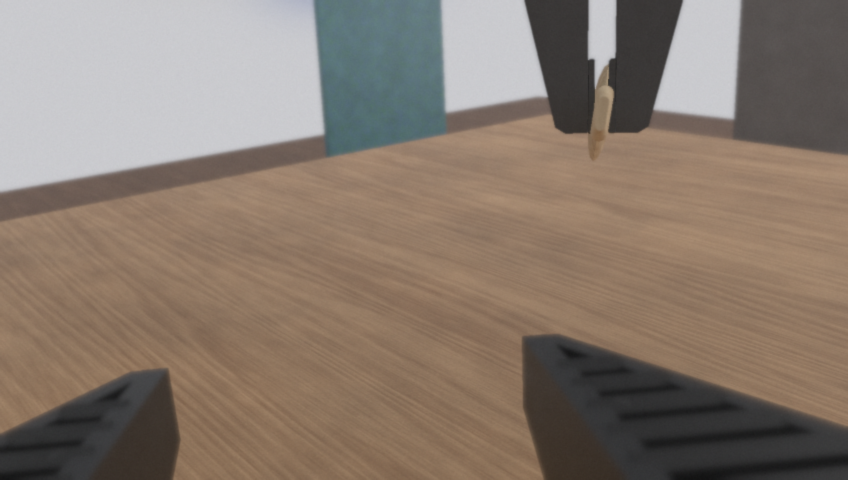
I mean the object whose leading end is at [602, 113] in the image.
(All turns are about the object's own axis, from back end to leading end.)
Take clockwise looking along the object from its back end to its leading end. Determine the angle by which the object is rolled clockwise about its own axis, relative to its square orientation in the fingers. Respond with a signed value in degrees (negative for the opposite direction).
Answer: -8
